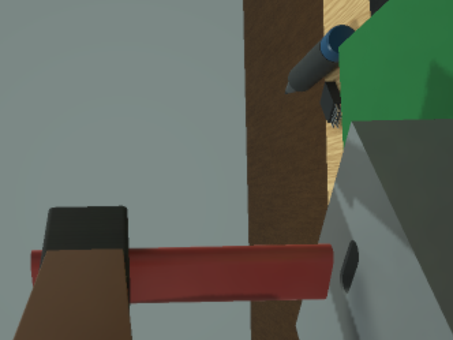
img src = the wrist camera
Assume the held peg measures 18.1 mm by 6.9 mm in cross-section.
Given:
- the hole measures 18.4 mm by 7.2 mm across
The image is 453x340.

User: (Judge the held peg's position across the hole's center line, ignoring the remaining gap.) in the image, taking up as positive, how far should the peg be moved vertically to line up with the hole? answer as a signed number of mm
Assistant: +0.9 mm
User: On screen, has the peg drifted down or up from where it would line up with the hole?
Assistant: Down
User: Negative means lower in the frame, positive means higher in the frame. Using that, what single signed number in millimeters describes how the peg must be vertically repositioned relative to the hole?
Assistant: +0.9 mm
